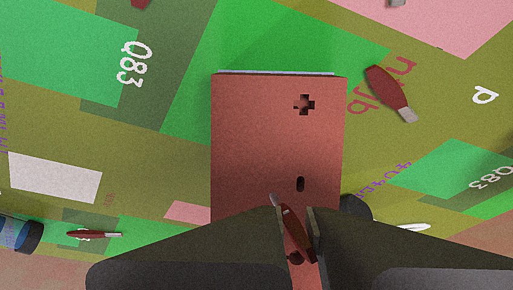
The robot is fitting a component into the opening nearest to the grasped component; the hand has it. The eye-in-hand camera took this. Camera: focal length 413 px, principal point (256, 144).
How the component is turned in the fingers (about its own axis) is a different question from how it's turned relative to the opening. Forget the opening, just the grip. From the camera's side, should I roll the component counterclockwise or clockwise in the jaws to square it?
clockwise
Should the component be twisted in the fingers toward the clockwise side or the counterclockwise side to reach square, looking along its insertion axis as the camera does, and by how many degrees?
the clockwise side, 25 degrees
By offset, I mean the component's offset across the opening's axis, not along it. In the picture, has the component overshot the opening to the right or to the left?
It has overshot to the left.
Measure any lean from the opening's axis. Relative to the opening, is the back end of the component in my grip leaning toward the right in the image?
Yes
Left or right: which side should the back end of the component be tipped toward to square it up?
Left
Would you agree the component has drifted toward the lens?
No
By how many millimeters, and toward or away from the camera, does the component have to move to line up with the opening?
1 mm toward the camera.
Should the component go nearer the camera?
Yes
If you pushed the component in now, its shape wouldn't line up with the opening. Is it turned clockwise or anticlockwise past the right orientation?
It's turned anticlockwise past it.
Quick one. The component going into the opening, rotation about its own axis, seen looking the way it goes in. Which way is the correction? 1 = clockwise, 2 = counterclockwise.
1
